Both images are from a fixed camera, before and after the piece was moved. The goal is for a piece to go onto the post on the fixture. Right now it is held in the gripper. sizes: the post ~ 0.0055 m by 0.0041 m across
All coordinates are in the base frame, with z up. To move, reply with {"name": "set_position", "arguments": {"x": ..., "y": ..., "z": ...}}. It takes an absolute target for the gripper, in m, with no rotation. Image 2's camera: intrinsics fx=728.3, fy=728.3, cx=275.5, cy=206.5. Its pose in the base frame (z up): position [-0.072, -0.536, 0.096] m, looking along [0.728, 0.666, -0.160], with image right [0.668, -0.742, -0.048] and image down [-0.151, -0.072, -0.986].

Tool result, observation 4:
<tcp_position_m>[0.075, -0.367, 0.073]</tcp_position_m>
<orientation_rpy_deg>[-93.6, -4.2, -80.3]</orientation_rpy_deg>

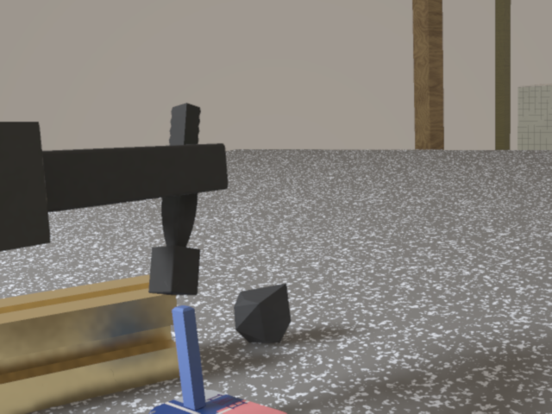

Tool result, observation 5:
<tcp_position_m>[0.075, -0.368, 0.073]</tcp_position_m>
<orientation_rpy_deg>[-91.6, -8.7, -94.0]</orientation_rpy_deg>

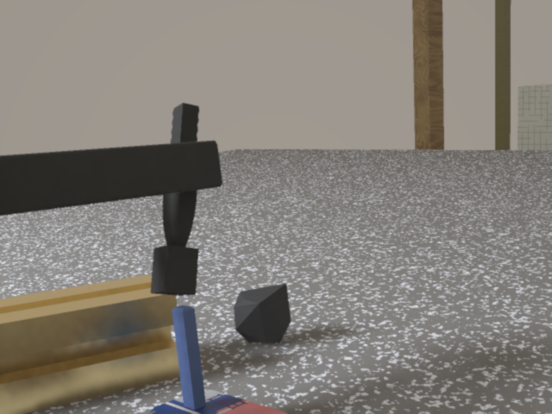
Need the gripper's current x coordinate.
0.075 m
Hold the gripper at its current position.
{"name": "set_position", "arguments": {"x": 0.075, "y": -0.368, "z": 0.073}}
